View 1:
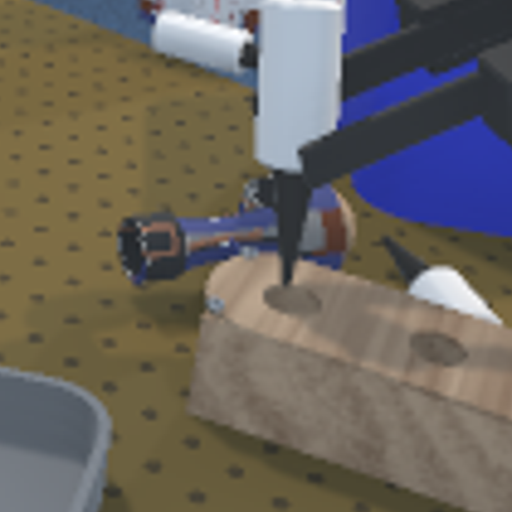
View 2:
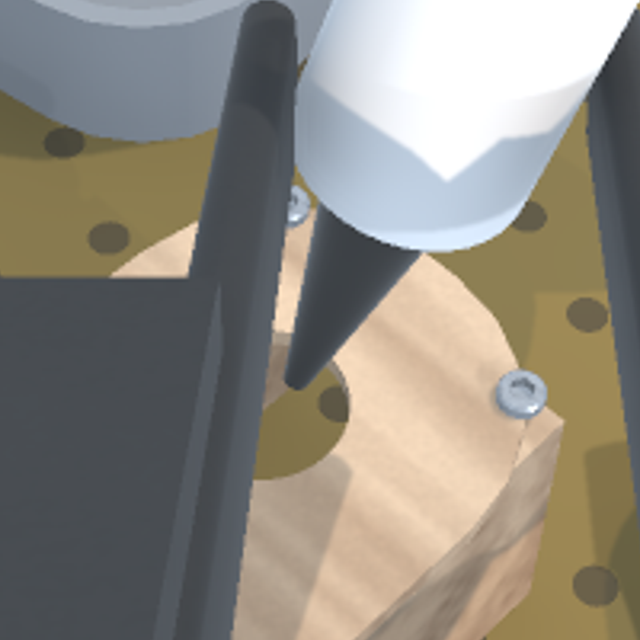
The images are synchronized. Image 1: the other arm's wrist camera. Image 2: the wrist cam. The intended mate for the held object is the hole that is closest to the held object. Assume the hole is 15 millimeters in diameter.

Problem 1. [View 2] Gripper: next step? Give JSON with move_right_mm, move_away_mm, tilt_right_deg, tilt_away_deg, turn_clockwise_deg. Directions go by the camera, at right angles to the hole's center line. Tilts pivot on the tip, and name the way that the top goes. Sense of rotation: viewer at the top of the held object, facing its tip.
{"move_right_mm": -2.9, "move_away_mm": -0.9, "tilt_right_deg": -13, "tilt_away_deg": 1, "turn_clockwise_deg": 0}
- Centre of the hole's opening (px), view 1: [292, 300]
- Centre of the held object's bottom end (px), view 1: [286, 285]
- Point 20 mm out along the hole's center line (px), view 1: [307, 230]
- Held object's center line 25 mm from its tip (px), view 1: [293, 188]
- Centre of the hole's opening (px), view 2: [261, 402]
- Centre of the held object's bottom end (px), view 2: [296, 378]
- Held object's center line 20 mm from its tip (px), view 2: [363, 241]
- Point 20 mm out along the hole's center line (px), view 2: [265, 258]
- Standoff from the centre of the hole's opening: 2.5 mm
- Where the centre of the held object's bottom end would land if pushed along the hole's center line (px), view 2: [295, 394]
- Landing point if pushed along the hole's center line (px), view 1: [284, 294]
